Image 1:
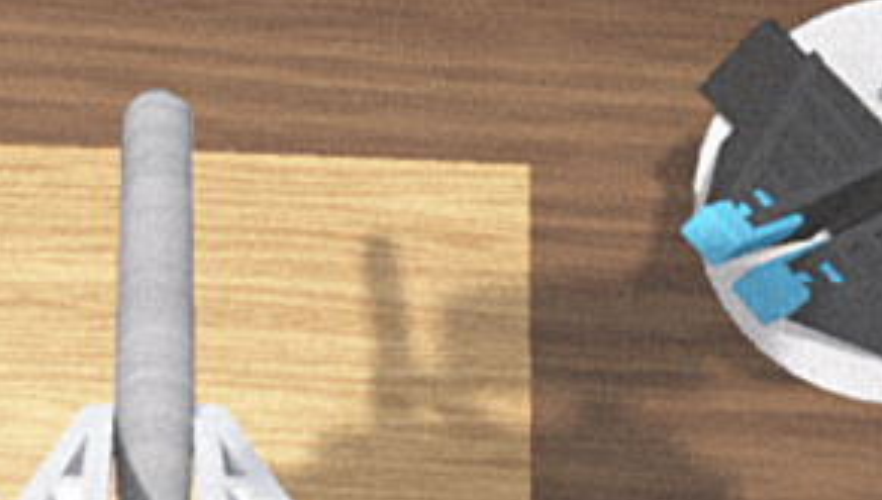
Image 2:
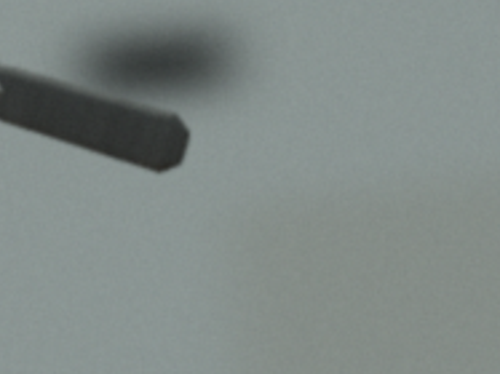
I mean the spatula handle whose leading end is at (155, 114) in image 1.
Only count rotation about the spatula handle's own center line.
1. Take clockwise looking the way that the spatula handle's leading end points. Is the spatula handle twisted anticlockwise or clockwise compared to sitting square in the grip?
clockwise
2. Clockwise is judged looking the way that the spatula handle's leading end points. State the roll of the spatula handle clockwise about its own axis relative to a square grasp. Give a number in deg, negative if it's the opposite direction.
7
